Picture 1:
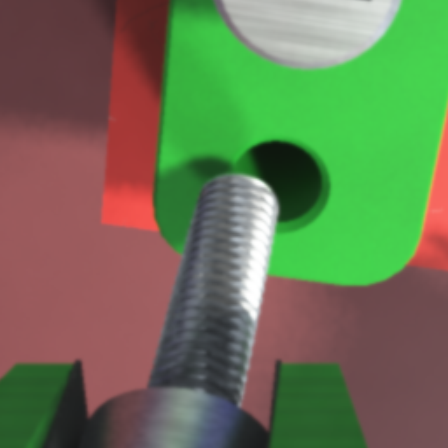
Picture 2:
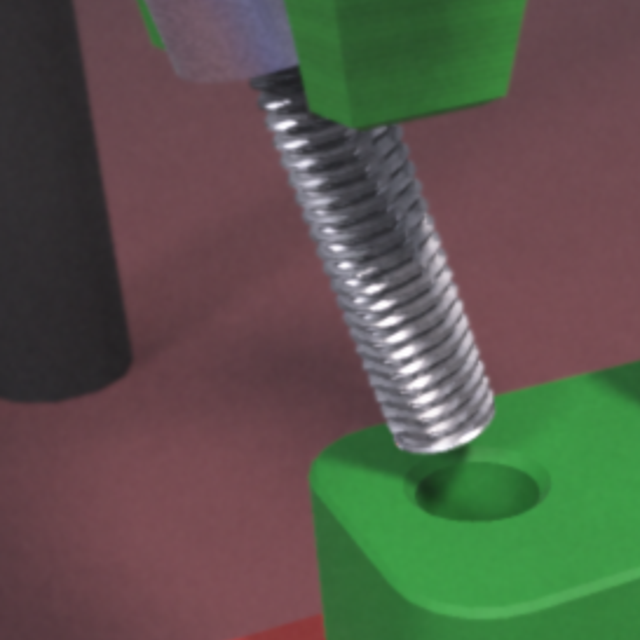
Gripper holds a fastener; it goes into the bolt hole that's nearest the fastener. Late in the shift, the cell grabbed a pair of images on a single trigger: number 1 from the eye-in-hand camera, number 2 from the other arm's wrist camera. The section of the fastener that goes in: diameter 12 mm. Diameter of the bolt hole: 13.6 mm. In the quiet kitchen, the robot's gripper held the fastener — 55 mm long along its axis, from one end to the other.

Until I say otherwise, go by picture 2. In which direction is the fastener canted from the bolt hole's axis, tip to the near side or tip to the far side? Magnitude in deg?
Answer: 5° to the far side
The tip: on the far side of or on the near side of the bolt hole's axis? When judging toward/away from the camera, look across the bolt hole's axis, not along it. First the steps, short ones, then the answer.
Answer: Picture 2: tip at (445, 423), bolt hole at (477, 482)
Picture 1: tip at (238, 202), bolt hole at (276, 185)
Let g be the gap along the axis, d the offset away from picture 2's camera, and s the offset to the right in picture 2
s ≈ -3.2 mm
In picture 2 it looks 6.4 mm out along the axis: 0.86 g + 0.5 d + 0.01 s = 6.4
In picture 1 it looks -5.1 mm across the axis (right is positive): -0.9 d + 0.44 s = -5.1
Solving: g = 5.1 mm, d = 4.1 mm
Answer: Far side
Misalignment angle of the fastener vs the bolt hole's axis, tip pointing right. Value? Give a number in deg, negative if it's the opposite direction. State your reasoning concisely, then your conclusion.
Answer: Tip at (445, 423)
30 mm back along its center line: (350, 170)
If it were straight, that would be at (434, 147)
The difference has a component of 84.4 px left
At about 10.47 px/mm, that's 84.4 / 10.47 = 8.1 mm
Its back end leans asin(8.1 / 30) = 16° that way, so its tip points right
Answer: +16
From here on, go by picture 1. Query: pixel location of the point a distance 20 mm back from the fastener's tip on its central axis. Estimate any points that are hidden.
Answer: (215, 301)
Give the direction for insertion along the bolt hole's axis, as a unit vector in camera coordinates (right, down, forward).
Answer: [0.00, -0.45, 0.89]
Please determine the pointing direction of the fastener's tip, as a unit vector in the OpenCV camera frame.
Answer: [0.08, -0.67, 0.73]
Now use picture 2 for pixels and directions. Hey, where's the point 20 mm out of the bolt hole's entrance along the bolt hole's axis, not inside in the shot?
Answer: (472, 309)
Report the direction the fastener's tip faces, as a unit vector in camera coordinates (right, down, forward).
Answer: [0.28, 0.75, 0.60]
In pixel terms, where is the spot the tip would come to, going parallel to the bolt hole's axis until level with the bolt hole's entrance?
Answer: (447, 464)
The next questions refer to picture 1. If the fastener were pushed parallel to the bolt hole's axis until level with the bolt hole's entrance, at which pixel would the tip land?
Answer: (241, 187)
